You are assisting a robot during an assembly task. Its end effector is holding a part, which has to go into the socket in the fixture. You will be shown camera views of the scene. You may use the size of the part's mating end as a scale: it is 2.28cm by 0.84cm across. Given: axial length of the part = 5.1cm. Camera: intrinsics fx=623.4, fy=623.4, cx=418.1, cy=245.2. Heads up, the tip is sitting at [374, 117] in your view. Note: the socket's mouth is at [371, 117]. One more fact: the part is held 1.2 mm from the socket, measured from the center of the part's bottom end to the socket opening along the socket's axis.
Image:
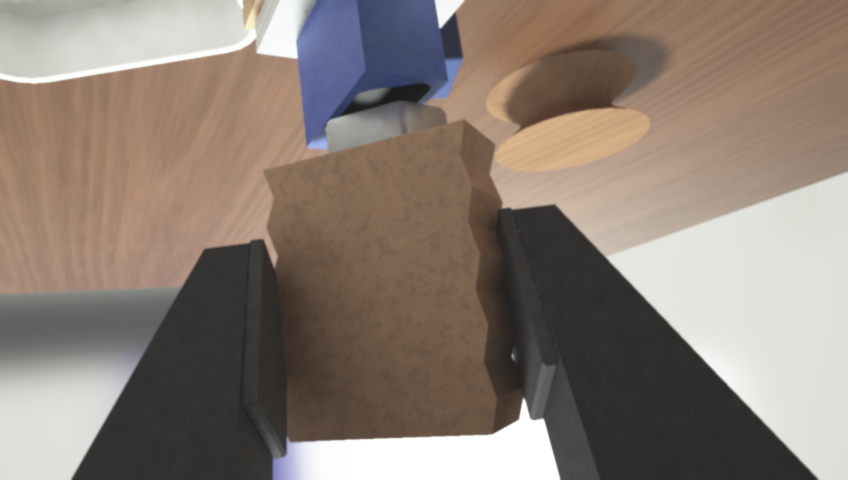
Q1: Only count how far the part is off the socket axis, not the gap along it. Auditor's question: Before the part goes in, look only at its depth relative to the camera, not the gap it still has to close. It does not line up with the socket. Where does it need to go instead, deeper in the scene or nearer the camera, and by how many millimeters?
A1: Deeper in the scene, 2 mm
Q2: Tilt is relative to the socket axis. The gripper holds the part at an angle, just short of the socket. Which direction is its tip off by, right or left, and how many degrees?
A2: Right, 2 degrees
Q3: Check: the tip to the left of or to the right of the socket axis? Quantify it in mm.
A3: right, 1 mm
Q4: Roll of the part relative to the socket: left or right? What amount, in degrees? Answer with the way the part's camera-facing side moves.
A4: right, 37°
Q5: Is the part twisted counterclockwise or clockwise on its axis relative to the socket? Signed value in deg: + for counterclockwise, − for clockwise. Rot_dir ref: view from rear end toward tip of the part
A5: -37
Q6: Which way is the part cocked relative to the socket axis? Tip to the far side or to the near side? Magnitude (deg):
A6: near side, 4°
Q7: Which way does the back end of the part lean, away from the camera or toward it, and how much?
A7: Away from the camera, 4 degrees.
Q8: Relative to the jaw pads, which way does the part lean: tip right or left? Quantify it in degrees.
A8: right, 2°
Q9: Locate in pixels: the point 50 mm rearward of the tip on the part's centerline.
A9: [403, 423]
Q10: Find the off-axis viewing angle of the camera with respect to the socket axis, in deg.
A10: 65°
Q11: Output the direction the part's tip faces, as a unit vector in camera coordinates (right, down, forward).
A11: [-0.10, -0.98, 0.16]
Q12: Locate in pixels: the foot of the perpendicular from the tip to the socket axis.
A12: [372, 123]
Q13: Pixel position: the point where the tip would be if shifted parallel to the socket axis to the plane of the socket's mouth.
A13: [373, 111]
